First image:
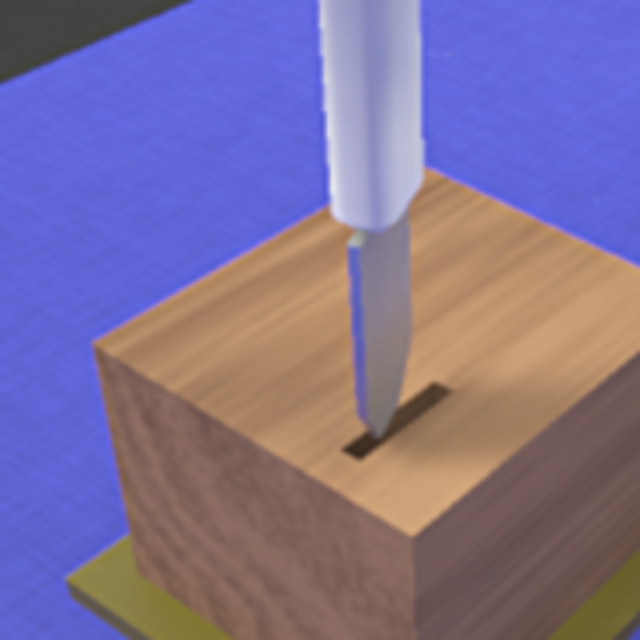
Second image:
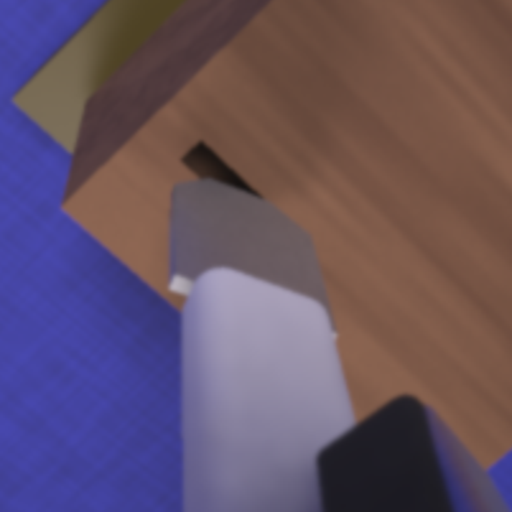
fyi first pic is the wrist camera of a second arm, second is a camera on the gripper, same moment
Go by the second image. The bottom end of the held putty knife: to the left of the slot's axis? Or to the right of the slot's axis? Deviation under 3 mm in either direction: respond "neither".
neither
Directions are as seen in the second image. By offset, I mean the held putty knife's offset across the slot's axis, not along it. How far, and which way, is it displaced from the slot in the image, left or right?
1 mm left
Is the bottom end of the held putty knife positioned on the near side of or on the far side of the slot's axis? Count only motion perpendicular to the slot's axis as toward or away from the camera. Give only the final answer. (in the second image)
near side
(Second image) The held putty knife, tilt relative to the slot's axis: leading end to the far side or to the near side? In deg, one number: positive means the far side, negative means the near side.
0.0
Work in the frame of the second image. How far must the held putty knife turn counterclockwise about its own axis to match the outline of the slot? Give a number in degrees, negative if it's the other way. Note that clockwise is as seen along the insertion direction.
-22.4
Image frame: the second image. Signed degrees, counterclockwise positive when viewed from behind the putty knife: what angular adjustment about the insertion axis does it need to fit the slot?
-22.4
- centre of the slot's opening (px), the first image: (398, 419)
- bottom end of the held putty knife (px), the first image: (387, 419)
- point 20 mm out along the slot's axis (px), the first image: (394, 307)
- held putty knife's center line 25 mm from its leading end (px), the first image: (381, 275)
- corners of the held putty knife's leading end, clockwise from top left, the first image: (394, 401), (399, 402), (379, 439), (374, 437)
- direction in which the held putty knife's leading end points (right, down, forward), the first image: [-0.07, 0.75, 0.66]
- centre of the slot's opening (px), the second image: (246, 202)
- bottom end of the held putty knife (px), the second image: (238, 192)
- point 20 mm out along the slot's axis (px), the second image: (255, 263)
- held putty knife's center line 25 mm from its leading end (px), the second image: (249, 270)
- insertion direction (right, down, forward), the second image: [-0.11, -0.39, 0.91]
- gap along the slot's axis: 1 mm
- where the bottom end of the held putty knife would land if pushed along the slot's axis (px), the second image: (238, 190)
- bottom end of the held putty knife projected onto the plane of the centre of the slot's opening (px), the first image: (387, 425)
